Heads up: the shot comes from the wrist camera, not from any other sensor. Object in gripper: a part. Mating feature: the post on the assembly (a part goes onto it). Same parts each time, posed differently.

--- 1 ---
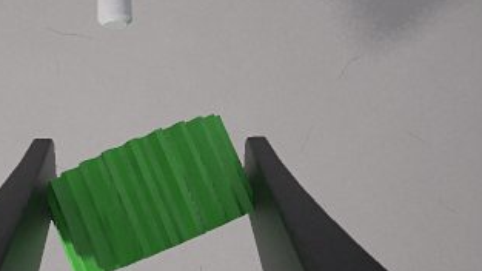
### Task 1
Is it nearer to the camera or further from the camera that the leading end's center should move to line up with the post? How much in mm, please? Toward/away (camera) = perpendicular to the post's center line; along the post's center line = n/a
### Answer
Nearer, 3 mm

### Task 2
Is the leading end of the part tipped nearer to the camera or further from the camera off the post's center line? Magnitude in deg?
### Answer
Further, 1°

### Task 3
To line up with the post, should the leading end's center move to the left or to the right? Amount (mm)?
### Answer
Left, 3 mm

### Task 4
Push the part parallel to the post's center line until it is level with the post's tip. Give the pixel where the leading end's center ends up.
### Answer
(128, 28)

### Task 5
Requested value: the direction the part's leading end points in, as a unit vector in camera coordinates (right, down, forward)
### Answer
[-0.38, -0.90, 0.21]

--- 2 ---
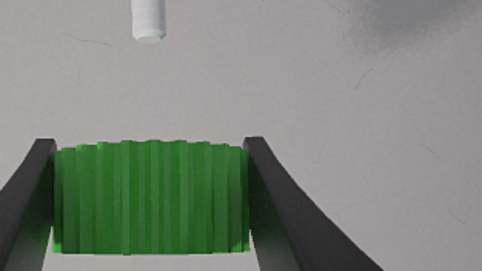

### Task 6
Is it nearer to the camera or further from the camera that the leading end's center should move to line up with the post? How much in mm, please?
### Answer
0 mm

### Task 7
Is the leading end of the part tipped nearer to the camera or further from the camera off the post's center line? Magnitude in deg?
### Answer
0°

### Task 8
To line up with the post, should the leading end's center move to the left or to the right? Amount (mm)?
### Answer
0 mm

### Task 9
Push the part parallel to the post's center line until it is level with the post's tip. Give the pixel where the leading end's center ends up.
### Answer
(149, 39)

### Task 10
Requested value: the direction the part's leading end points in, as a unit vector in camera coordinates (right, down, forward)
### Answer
[0.00, -0.98, 0.21]

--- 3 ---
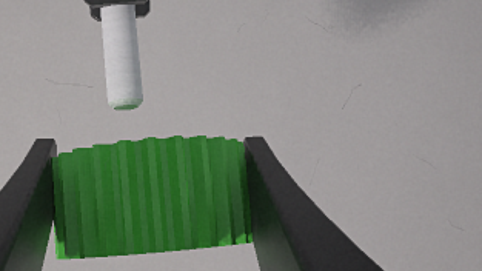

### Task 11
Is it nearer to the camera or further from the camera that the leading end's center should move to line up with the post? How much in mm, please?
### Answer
Nearer, 3 mm

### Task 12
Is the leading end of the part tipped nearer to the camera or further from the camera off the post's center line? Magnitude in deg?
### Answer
Further, 1°

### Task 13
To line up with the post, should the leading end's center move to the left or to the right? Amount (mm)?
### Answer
Left, 4 mm

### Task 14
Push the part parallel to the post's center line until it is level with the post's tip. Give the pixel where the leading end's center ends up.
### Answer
(142, 108)

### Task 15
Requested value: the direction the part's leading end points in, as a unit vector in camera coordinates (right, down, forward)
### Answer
[-0.08, -0.97, 0.23]

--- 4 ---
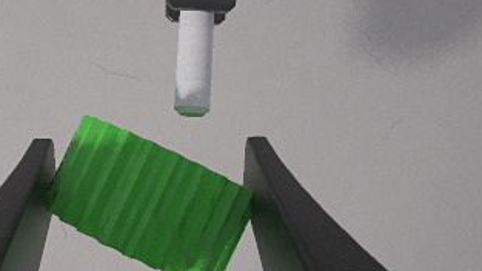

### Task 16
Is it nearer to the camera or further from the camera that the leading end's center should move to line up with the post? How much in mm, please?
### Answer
Nearer, 3 mm

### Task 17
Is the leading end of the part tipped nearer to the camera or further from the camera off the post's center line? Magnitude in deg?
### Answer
Nearer, 3°

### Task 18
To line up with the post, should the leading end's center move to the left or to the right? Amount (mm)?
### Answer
Right, 4 mm

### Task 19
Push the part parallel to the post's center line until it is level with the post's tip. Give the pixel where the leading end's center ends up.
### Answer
(174, 115)

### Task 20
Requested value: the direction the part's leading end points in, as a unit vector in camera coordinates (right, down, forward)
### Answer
[0.43, -0.90, 0.10]

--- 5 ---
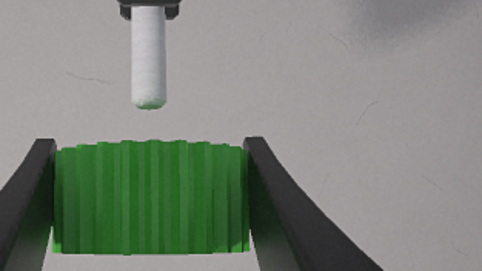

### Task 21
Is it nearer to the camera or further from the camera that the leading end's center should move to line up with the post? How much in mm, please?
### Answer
0 mm

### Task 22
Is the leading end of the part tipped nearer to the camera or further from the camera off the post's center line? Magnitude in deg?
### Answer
0°

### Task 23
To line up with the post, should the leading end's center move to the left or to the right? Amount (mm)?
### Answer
0 mm

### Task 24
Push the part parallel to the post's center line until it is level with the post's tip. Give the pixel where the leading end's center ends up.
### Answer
(150, 107)

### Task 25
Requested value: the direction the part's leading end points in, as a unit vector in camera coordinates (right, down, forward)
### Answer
[0.00, -0.98, 0.21]

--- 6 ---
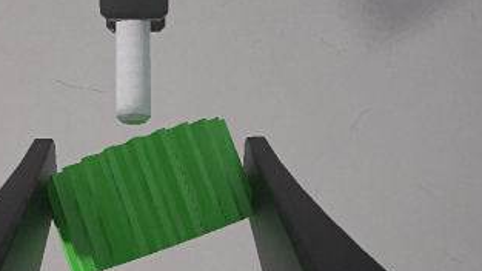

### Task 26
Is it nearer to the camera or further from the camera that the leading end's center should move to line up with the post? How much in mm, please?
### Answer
0 mm

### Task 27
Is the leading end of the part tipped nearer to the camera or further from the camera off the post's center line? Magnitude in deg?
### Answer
Further, 1°

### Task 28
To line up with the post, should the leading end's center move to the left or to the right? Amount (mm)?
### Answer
0 mm

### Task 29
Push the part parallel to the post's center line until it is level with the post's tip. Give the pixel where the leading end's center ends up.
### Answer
(134, 122)

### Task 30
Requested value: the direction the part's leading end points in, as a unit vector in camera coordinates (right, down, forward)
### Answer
[-0.33, -0.92, 0.22]

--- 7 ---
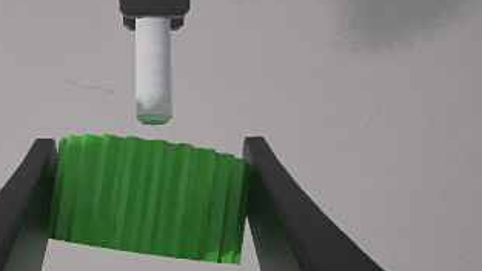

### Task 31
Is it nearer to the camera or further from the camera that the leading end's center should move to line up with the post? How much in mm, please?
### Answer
Nearer, 4 mm

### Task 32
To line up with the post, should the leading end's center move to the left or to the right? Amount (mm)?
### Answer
0 mm

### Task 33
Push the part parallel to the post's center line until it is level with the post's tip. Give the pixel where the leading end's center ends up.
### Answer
(155, 126)

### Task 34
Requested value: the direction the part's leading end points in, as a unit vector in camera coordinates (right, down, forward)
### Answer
[0.14, -0.97, 0.21]

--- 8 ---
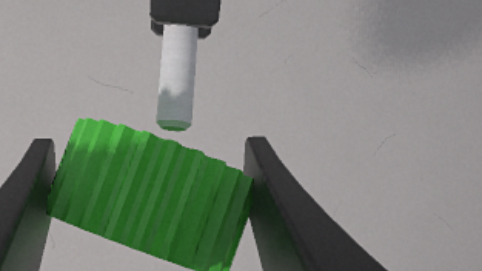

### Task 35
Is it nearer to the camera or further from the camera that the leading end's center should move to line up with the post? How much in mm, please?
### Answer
Nearer, 2 mm

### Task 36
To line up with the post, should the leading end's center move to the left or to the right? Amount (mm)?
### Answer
Right, 1 mm

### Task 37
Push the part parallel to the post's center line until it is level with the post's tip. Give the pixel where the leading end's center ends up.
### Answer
(169, 130)

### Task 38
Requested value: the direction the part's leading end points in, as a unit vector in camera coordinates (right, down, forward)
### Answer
[0.35, -0.92, 0.19]
